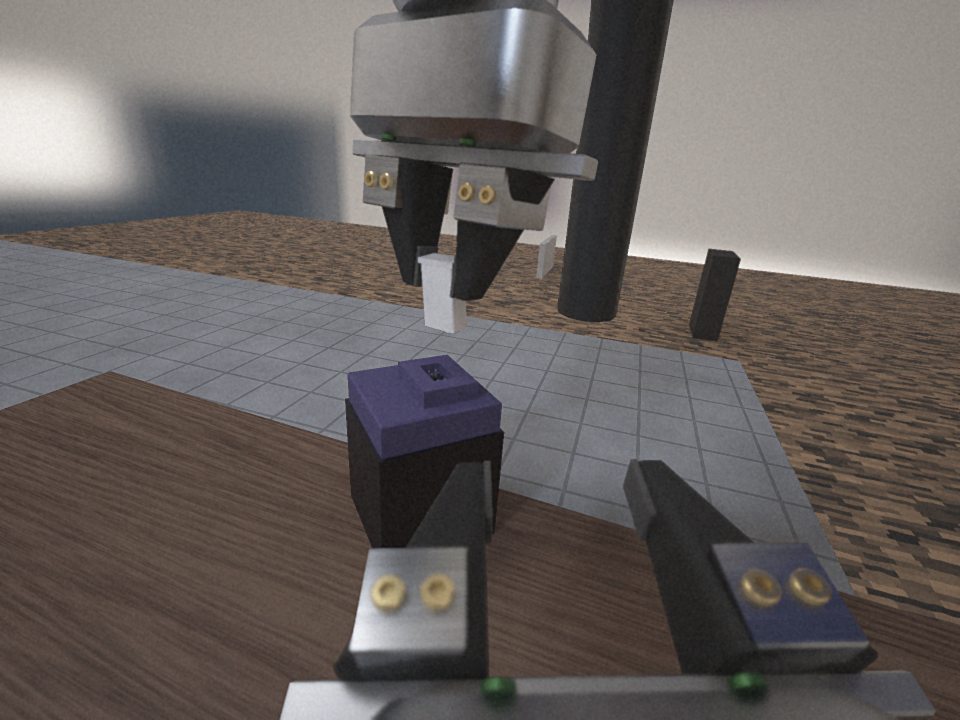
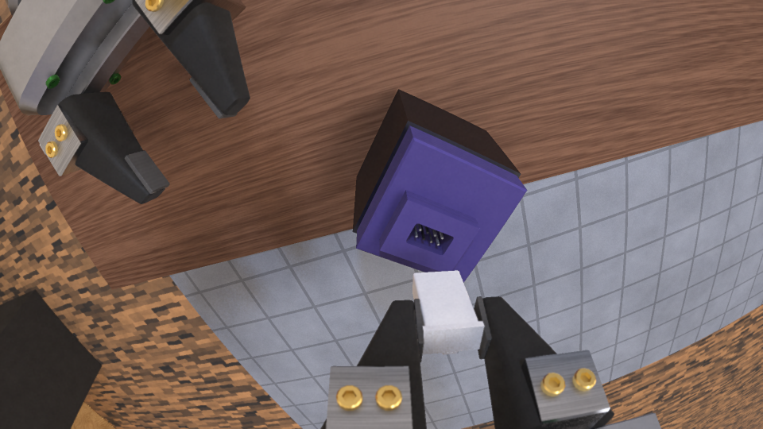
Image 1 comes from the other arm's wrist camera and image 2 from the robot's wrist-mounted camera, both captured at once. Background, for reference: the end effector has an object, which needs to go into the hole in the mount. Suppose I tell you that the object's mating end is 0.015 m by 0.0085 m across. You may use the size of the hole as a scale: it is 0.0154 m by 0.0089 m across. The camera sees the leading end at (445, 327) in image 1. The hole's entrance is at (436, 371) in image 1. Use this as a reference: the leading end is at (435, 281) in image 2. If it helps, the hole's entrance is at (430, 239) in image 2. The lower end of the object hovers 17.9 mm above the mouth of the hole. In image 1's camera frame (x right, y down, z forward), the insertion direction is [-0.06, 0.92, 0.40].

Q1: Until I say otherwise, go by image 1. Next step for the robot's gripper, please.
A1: Tilt the object's rear end 4.1 degrees right, pivoting on its leading end. Turn it 24.8 degrees clockwise, as seen from its rear end. Shift the object 3.0 mm left and 3.2 mm towards the camera. Then slide it straight in.
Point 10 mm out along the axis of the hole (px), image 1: (437, 348)
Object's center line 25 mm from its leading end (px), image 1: (443, 263)
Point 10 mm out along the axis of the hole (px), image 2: (433, 256)
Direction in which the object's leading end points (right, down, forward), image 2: [-0.06, -0.45, 0.89]
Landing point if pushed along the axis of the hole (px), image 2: (428, 249)
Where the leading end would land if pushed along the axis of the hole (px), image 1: (444, 368)
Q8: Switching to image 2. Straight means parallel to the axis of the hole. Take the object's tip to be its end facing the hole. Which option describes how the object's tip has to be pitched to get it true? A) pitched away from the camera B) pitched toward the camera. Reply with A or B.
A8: B
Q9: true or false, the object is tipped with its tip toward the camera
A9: false
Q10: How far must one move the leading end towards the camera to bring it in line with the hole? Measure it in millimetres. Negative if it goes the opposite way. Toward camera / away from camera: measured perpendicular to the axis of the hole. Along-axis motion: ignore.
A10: 4.2
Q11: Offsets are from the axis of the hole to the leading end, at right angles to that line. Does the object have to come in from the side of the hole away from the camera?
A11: Yes
